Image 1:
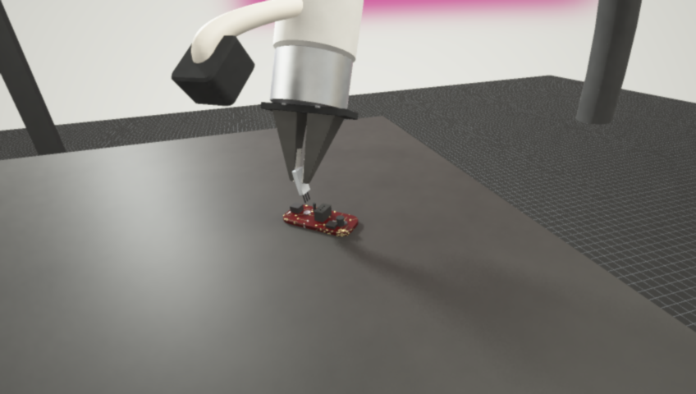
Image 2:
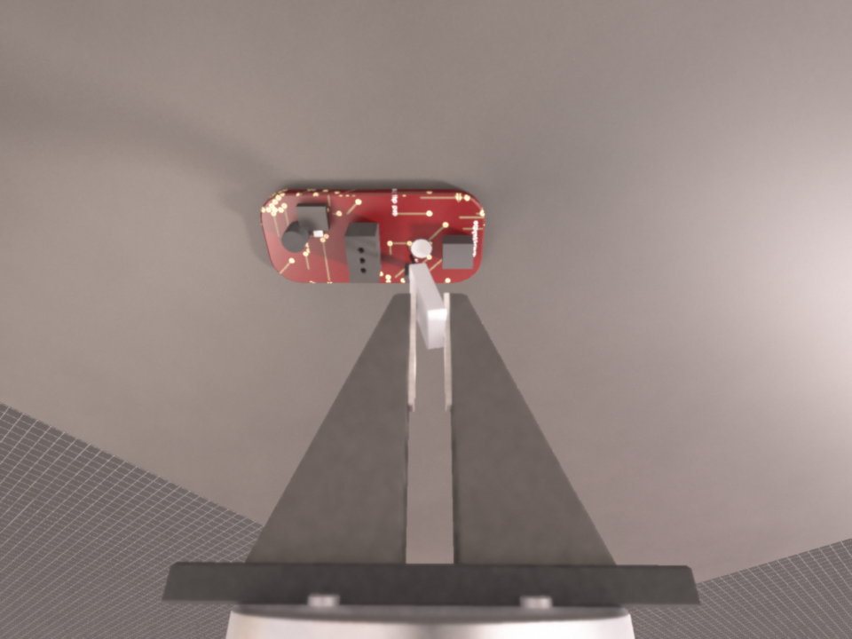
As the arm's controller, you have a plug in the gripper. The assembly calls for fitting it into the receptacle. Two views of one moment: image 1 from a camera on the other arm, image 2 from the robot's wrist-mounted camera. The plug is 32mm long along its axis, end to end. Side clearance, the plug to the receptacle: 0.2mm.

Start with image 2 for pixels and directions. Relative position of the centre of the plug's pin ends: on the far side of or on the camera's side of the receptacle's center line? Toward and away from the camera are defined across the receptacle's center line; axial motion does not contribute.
camera's side

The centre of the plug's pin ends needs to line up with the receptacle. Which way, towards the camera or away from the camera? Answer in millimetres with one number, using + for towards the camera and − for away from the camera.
-3.4

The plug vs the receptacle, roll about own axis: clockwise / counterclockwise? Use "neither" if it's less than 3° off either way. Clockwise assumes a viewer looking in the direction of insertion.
neither

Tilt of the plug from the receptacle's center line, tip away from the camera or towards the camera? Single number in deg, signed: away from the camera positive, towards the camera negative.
3

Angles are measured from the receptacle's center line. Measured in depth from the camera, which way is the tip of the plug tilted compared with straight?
Away from the camera

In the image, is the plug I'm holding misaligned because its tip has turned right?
No
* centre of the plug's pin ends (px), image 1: (307, 201)
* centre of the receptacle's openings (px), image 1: (322, 208)
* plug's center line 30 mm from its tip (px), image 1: (298, 171)
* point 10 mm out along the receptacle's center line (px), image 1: (321, 198)
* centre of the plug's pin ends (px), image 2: (411, 266)
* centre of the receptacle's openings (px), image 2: (362, 260)
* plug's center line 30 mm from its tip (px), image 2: (434, 325)
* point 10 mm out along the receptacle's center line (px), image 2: (357, 277)
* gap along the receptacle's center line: 4.1 mm
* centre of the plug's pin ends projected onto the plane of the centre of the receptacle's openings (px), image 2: (412, 259)
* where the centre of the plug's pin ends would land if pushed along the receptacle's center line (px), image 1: (308, 205)
